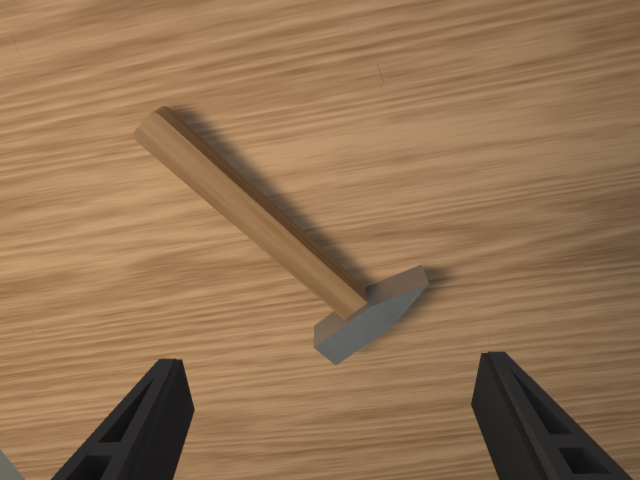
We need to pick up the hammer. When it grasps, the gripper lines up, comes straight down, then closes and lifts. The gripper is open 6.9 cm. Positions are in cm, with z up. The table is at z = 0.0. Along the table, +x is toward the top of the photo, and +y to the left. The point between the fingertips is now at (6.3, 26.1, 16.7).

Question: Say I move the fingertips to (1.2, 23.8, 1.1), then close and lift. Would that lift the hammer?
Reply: No

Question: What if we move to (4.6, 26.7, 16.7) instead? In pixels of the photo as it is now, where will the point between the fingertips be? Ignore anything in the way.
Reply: (306, 429)

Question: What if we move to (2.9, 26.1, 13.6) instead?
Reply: (328, 385)
